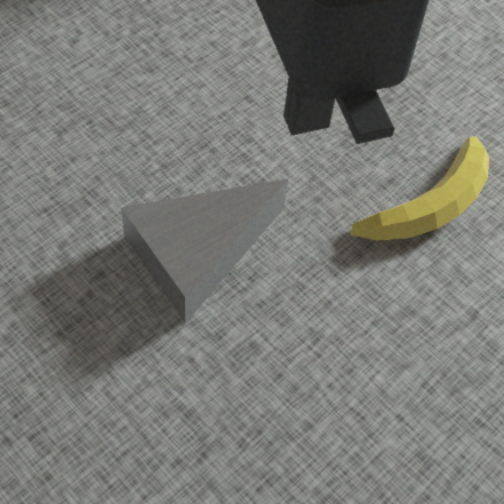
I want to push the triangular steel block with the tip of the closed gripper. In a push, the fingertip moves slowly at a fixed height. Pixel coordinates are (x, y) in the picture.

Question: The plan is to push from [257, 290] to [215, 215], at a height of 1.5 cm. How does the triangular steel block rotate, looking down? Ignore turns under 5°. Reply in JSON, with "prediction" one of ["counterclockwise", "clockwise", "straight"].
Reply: {"prediction": "counterclockwise"}
